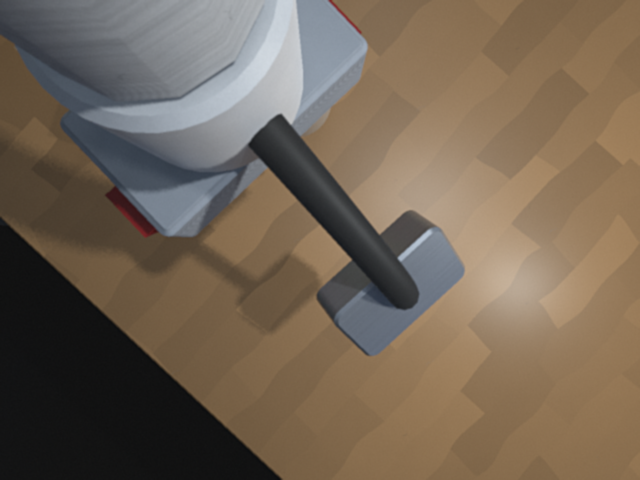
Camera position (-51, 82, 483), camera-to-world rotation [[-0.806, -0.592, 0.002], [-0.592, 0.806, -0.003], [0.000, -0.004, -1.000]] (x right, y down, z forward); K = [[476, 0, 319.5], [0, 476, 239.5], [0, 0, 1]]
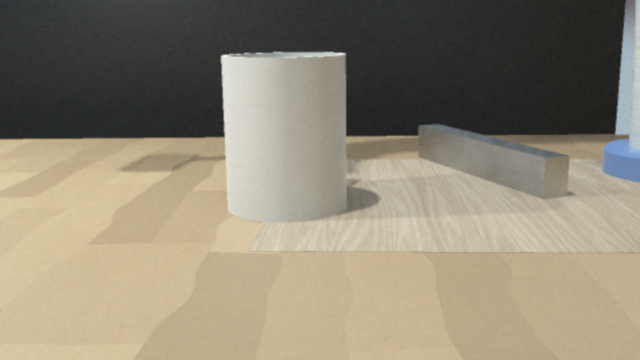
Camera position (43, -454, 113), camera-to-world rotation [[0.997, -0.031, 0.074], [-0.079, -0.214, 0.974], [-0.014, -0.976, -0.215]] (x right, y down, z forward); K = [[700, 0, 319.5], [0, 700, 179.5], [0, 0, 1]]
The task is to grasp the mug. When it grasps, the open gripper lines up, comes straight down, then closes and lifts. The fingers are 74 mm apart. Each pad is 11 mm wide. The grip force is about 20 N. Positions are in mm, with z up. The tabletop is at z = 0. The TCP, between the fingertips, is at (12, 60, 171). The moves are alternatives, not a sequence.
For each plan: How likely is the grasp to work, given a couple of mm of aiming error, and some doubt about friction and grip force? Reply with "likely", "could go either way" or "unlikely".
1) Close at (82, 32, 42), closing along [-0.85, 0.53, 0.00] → likely
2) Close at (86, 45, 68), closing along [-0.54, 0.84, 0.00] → unlikely
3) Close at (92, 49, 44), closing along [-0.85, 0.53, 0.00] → unlikely
